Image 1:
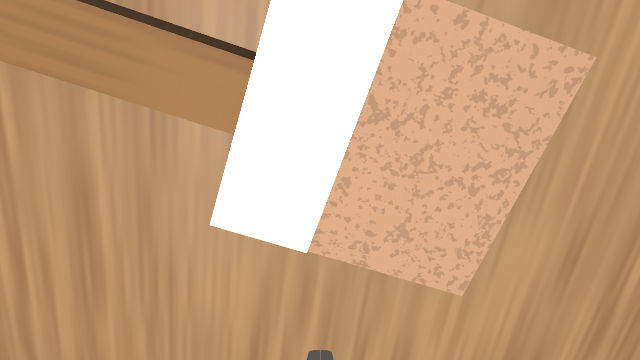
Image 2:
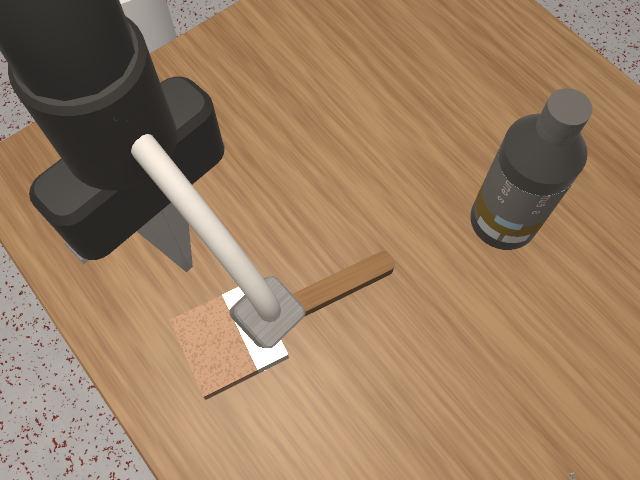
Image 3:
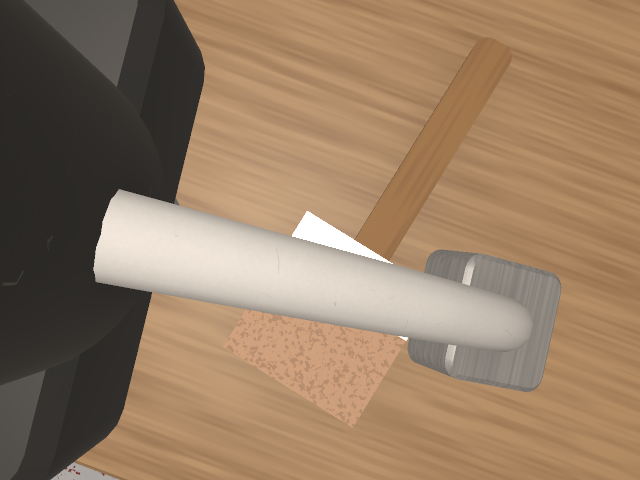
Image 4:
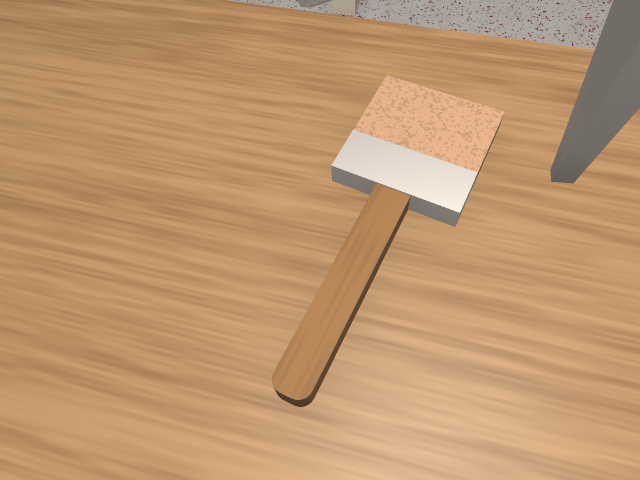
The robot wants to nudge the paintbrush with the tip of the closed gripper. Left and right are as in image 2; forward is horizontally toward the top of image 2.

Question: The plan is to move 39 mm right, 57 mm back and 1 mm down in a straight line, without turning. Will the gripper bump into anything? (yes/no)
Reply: yes
